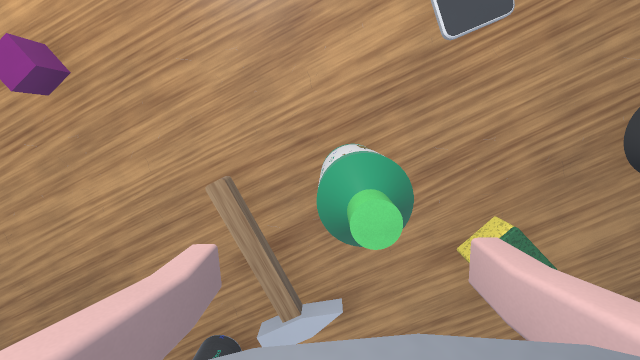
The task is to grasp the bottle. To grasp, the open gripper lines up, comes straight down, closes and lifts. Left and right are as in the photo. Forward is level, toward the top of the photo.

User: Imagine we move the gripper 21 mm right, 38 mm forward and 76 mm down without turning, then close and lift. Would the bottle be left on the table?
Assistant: Yes.

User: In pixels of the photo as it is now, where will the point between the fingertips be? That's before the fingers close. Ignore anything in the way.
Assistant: [373, 143]

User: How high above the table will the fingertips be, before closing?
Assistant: 140 mm
